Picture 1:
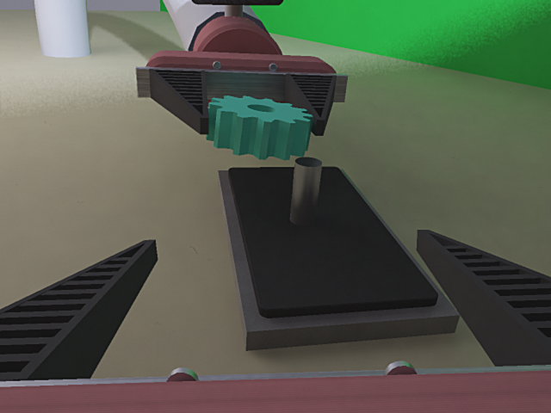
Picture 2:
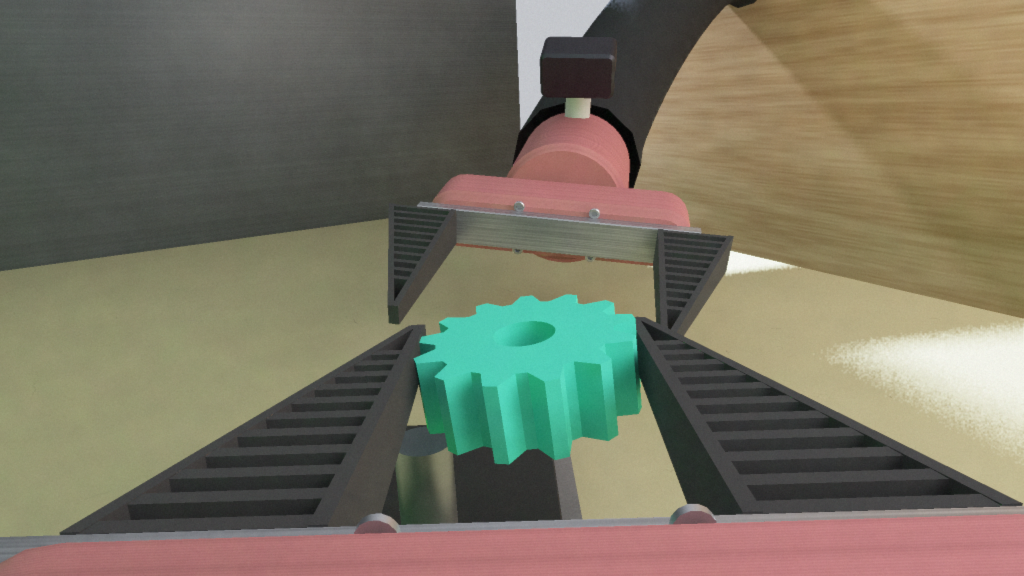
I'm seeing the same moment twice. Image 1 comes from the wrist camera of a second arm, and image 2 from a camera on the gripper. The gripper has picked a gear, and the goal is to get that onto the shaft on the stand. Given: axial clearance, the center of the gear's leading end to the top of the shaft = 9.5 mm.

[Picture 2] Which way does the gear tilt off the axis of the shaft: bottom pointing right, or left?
right
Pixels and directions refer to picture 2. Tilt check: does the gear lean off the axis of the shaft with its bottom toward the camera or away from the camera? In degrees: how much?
1.3° away
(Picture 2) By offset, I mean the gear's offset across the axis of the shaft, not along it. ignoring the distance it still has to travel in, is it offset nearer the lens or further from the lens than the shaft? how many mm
nearer the lens, 3.0 mm
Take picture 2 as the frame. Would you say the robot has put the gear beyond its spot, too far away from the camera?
No
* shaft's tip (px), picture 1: (308, 161)
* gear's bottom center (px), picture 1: (257, 142)
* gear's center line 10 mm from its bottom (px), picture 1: (260, 122)
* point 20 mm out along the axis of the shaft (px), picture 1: (312, 122)
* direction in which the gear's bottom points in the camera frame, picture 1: [-0.15, 0.90, 0.41]
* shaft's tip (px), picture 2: (422, 440)
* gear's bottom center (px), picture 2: (533, 401)
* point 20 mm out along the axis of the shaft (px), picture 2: (415, 361)
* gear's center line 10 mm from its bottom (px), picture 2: (527, 361)
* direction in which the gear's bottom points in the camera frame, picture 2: [0.13, 0.94, 0.30]
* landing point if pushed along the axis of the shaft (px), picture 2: (534, 438)
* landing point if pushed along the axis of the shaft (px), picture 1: (256, 161)
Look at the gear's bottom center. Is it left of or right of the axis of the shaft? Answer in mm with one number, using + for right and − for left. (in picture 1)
-25.8
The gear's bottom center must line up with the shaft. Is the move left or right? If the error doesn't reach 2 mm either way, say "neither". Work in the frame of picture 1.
right
